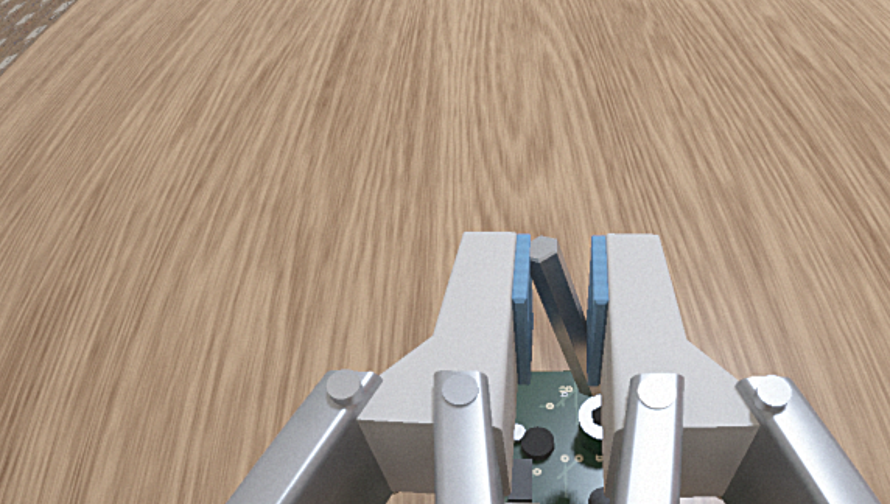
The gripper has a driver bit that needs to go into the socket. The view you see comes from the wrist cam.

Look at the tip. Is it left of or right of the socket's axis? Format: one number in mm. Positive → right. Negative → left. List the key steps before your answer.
Tip at x=593, y=386, socket at x=604, y=416
Gap along the axis ≈ 19.8 mm
Pushed straight in, it lands at x=588, y=435
Its miss has a component of 13.4 px left
Scale that way ≈ 4.51 px/mm
Offset = 13.4 / 4.51 = 3.0 mm
Final answer: -3.0
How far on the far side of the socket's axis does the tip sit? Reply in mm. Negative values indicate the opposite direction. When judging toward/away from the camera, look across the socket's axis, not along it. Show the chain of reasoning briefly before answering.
Tip at x=593, y=386, socket at x=604, y=416
Gap along the axis ≈ 19.8 mm
Pushed straight in, it lands at x=588, y=435
Its miss has a component of 20.2 px closer to the camera
Scale that way ≈ 3.88 px/mm
Offset = 20.2 / 3.88 = 5.2 mm
Final answer: -5.2
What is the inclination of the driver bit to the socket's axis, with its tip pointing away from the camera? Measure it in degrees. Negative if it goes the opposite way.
0
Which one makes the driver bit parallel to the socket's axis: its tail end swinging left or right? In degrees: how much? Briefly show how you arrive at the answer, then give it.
Tip at x=593, y=386
30 mm back along its center line: x=552, y=280
If it were straight, that would be at x=603, y=281
The difference has a component of 50.5 px left
At about 6.26 px/mm, that's 50.5 / 6.26 = 8.1 mm
Its tail end leans asin(8.1 / 30) = 16° that way, so its tip points right
Final answer: 16° right
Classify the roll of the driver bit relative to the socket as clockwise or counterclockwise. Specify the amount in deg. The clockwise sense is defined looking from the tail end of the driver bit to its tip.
2° clockwise
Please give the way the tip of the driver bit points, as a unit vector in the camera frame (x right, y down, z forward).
[0.26, 0.68, 0.68]
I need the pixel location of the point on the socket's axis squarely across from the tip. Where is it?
x=610, y=366
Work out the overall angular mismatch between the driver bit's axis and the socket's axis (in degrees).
16
